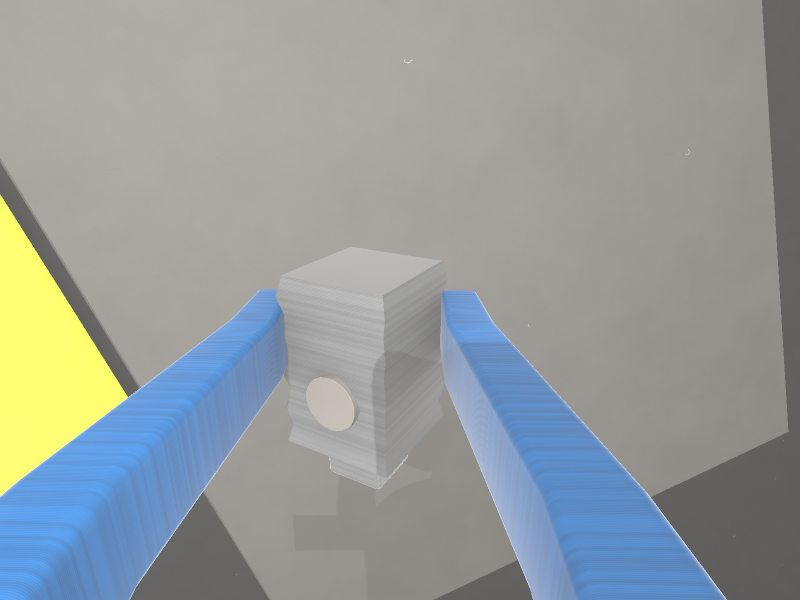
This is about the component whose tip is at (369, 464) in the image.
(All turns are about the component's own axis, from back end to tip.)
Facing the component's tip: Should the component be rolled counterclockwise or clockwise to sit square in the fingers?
Clockwise
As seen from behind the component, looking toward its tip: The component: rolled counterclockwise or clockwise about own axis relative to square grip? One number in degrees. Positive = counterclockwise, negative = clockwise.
-28.9
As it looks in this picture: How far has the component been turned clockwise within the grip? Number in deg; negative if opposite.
28.9
